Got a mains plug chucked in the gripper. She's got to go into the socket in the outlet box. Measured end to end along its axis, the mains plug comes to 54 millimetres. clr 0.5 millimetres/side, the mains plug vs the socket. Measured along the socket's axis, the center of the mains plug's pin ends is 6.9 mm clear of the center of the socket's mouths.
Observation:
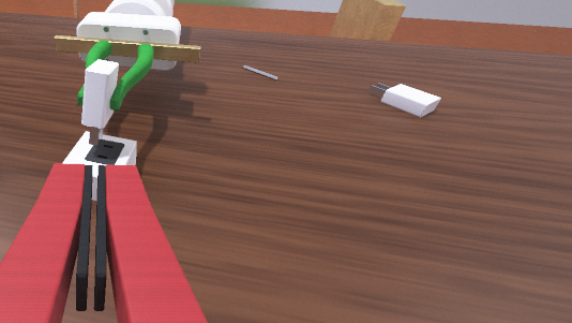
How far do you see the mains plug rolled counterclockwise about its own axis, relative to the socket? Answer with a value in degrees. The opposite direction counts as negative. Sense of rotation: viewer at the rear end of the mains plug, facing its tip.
6
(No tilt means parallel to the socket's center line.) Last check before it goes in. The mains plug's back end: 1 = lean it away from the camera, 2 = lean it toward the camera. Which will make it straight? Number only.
2
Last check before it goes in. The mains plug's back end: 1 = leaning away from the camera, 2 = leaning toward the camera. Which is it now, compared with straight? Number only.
1
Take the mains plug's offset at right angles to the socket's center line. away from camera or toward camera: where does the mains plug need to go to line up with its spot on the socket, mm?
toward camera, 4 mm
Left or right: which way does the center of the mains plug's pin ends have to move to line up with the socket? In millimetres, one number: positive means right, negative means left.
6
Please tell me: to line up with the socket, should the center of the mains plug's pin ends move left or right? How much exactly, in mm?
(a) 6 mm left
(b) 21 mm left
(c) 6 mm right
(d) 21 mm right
c
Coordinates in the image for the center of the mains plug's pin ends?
(95, 140)
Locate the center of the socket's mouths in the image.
(105, 151)
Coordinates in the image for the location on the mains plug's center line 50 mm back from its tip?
(102, 72)
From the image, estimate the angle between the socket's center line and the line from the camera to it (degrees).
53°
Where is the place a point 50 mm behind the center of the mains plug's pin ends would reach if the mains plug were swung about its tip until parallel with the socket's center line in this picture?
(93, 75)
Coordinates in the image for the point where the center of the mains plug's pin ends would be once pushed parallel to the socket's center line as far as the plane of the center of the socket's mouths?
(96, 148)
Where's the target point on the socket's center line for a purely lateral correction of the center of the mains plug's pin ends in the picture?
(105, 143)
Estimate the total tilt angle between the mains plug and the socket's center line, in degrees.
10°
